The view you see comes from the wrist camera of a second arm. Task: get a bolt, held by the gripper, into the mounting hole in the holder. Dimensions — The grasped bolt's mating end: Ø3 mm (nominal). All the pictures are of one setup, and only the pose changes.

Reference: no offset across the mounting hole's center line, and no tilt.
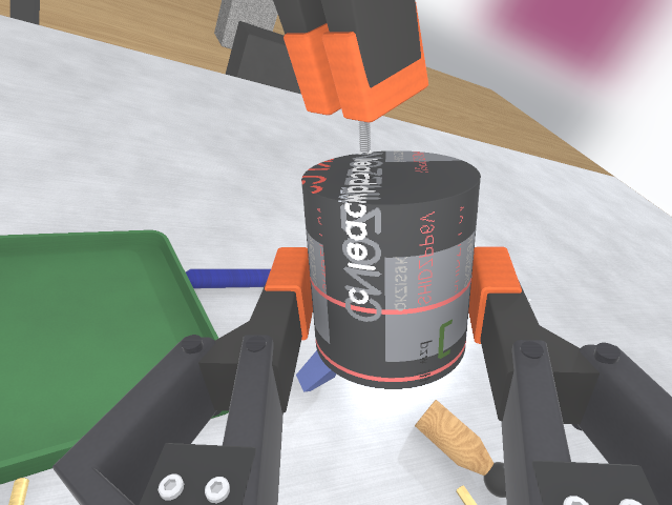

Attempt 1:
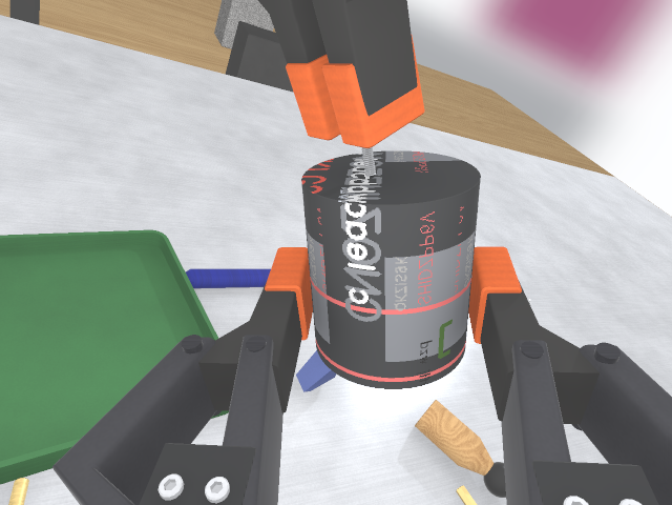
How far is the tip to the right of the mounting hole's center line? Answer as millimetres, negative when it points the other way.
1.3
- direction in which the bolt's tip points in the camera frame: [0.16, 0.91, 0.39]

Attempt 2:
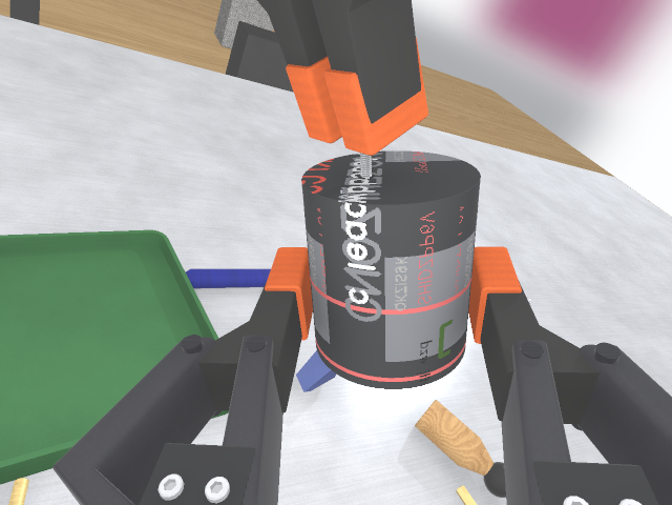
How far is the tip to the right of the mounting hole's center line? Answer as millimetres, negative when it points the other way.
0.1
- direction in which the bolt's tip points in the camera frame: [0.06, 0.87, 0.49]

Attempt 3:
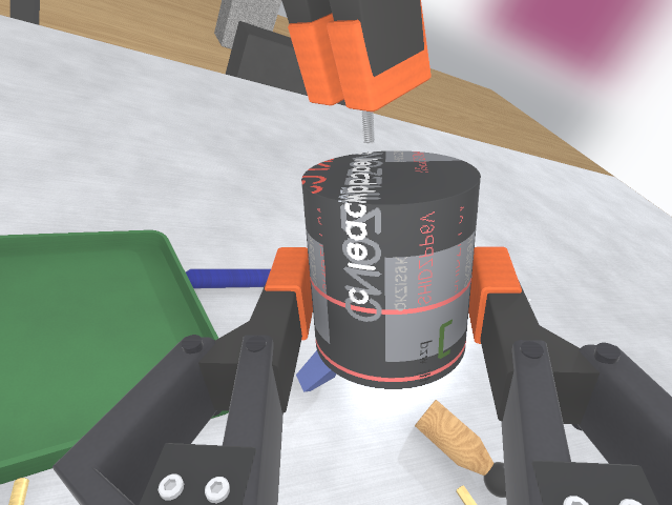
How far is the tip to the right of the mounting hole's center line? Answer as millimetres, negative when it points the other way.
1.1
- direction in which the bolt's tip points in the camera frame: [0.08, 0.88, 0.47]

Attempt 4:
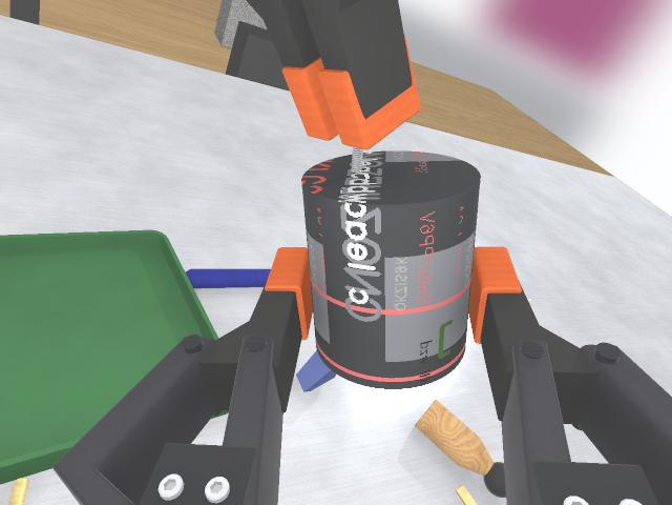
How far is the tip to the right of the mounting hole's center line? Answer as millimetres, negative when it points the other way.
-2.5
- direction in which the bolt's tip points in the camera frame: [-0.05, 0.90, 0.44]

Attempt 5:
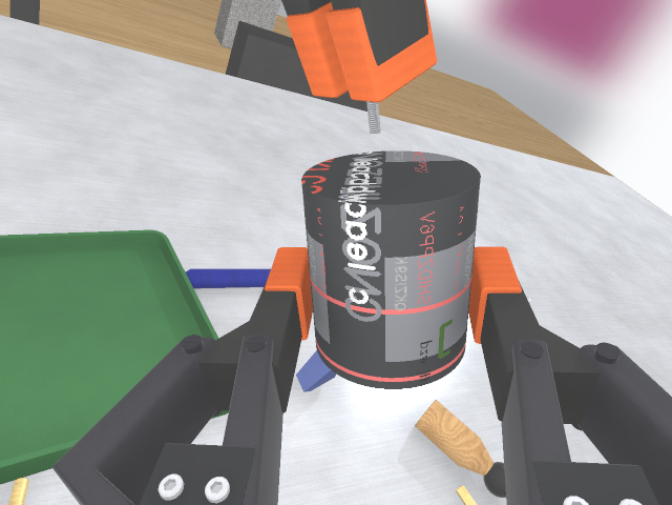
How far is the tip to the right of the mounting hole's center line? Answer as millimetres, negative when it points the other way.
2.6
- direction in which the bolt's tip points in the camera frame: [0.13, 0.86, 0.50]

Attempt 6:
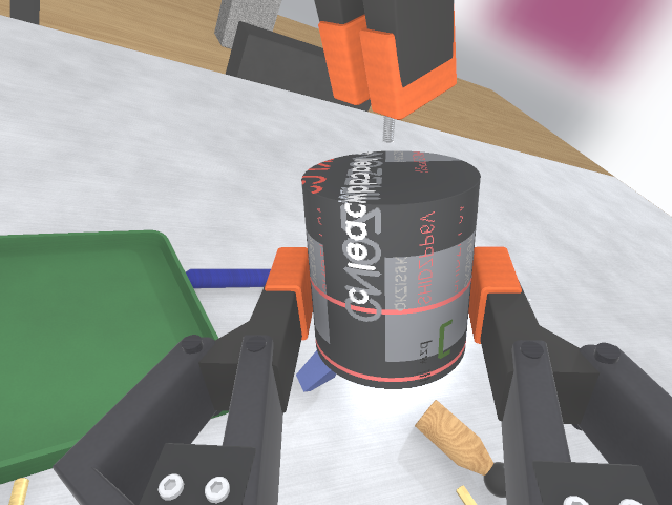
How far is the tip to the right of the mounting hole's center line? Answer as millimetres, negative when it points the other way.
5.9
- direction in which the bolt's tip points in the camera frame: [-0.01, 0.84, 0.54]

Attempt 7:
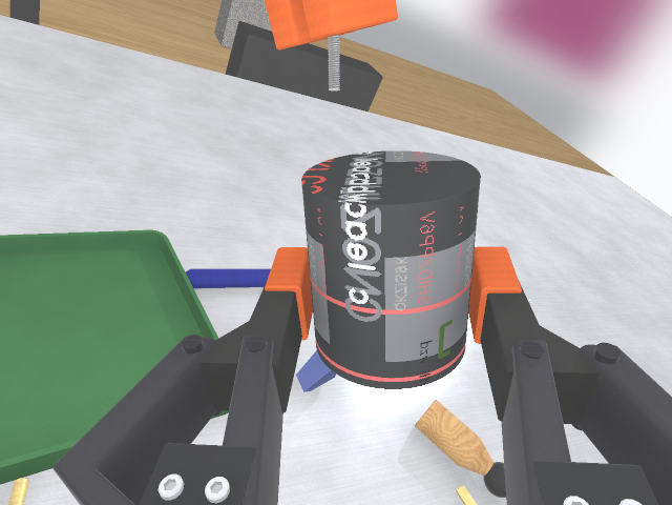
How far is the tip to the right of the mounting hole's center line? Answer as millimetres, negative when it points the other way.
-7.2
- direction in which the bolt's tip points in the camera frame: [0.01, 0.97, 0.23]
